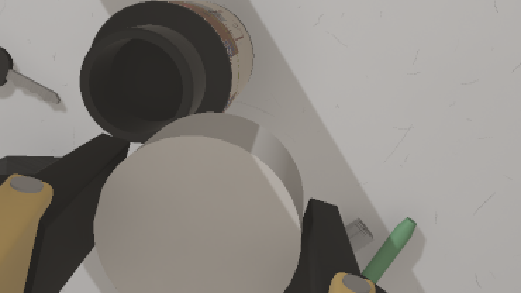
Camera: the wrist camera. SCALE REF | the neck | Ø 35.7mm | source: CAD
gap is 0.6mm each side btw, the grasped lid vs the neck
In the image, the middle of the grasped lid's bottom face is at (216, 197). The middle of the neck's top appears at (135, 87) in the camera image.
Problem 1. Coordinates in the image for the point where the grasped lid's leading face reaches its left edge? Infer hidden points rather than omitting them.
(131, 195)
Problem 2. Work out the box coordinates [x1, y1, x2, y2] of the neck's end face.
[81, 30, 190, 141]
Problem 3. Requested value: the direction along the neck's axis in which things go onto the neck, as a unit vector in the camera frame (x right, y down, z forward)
[0.06, -0.25, 0.97]
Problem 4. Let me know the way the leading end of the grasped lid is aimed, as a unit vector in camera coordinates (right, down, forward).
[0.06, -0.25, 0.97]
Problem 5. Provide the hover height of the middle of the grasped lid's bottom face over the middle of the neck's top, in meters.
0.0414
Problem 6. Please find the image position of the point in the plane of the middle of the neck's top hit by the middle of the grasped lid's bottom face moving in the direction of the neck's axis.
(239, 151)
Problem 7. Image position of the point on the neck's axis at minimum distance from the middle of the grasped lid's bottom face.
(79, 113)
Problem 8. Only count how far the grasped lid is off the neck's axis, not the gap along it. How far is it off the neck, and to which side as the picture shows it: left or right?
31.6 mm to the right
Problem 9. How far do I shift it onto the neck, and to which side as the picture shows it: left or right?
31.6 mm to the left
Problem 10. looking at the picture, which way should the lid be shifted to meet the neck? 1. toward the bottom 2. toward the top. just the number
2
